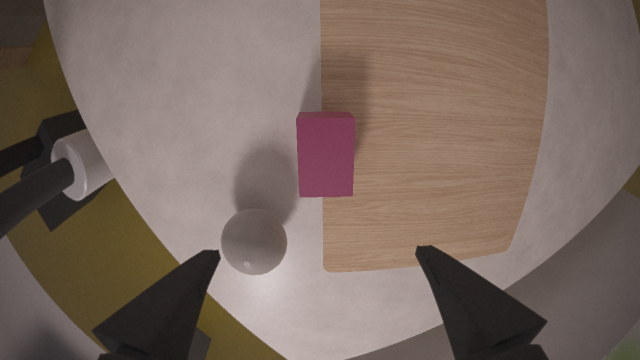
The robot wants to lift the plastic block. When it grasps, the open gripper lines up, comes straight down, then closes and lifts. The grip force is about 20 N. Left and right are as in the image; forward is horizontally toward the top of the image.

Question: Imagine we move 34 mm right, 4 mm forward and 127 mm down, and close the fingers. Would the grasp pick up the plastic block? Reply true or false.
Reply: false

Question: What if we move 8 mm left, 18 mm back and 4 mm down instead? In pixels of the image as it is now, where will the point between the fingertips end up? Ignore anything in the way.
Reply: (301, 279)

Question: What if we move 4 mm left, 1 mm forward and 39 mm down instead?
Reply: (309, 208)

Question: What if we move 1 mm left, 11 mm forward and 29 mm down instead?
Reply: (314, 199)

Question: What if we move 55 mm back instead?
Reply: (318, 329)
